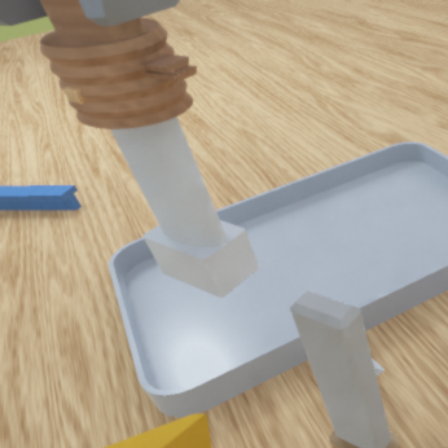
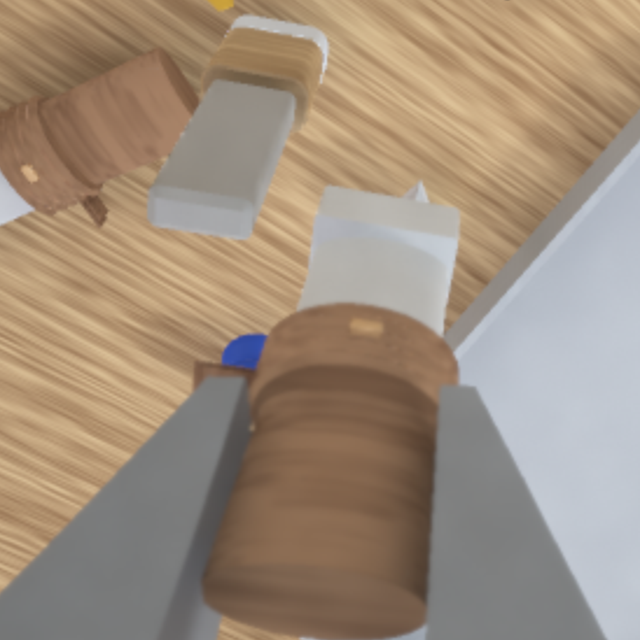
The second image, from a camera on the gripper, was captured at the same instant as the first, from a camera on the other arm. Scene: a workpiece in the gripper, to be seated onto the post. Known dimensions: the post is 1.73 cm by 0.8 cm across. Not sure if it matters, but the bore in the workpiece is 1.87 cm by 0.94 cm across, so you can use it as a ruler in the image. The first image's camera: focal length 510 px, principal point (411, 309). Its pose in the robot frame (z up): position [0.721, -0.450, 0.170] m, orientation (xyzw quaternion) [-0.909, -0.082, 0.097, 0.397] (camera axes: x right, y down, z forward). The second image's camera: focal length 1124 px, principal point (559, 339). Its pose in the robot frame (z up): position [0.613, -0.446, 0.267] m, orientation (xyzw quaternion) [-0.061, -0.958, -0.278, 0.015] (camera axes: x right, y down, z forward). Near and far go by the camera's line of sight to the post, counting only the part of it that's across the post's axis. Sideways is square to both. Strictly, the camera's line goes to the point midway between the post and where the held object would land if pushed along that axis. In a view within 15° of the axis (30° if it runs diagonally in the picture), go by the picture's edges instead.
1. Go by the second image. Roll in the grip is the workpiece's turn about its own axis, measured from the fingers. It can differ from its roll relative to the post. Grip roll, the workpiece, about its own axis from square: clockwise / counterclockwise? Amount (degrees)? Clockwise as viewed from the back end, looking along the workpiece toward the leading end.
clockwise, 8 degrees
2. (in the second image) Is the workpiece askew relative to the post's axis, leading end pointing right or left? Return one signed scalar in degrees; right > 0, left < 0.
1
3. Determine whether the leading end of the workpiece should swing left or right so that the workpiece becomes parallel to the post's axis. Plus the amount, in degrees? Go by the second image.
left, 1 degree
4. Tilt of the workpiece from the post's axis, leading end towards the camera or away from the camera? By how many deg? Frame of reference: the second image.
0 degrees
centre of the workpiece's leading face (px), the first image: (211, 270)
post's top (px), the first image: (323, 304)
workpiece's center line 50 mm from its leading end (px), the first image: (114, 62)
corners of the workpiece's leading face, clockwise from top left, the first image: (161, 273), (201, 245), (261, 267), (222, 299)
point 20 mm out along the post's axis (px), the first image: (301, 233)
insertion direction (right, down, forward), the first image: [0.11, 0.74, 0.67]
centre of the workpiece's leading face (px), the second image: (388, 231)
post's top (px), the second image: (198, 217)
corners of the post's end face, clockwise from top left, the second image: (155, 197), (242, 211), (240, 236), (154, 222)
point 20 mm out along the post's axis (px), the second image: (171, 274)
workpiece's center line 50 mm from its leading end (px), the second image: (355, 400)
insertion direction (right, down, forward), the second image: [-0.06, -0.53, 0.84]
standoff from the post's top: 3.9 mm
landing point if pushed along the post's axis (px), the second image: (389, 220)
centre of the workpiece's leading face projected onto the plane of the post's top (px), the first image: (216, 282)
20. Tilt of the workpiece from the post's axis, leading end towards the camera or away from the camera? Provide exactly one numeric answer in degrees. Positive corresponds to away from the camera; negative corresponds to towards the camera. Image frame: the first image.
1
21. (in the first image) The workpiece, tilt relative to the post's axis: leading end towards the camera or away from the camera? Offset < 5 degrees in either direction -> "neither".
neither
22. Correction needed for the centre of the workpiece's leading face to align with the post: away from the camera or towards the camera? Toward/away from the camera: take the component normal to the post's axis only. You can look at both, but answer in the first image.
towards
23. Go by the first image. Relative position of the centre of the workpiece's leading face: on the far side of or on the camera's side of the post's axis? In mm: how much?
far side, 23.5 mm
